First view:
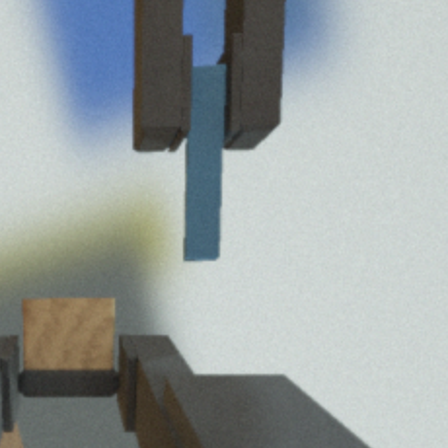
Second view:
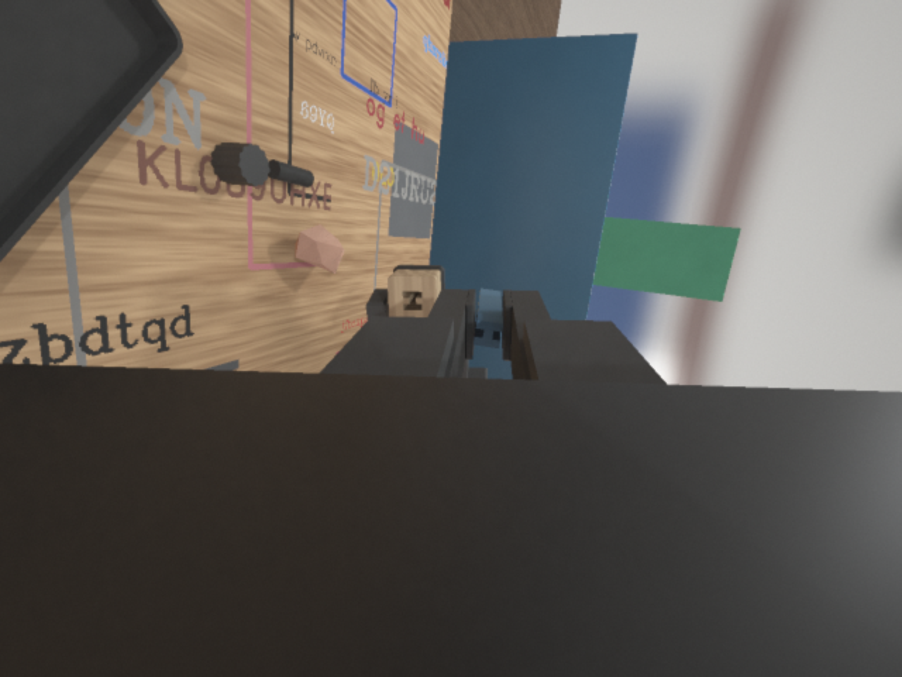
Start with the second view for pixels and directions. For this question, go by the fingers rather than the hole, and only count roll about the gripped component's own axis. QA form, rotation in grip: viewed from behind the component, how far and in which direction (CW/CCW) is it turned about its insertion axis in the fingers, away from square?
8° CW
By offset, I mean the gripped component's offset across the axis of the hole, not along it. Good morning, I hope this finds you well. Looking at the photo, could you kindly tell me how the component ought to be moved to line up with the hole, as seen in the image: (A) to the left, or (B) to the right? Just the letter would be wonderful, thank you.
A
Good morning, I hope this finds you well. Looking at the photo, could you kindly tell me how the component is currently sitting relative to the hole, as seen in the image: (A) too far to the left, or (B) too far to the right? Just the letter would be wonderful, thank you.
B
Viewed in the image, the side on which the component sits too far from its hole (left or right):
Right
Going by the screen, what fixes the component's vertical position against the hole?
Bring it lower
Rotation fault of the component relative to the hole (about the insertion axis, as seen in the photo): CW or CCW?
CW
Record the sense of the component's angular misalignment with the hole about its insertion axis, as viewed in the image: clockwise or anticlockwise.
clockwise
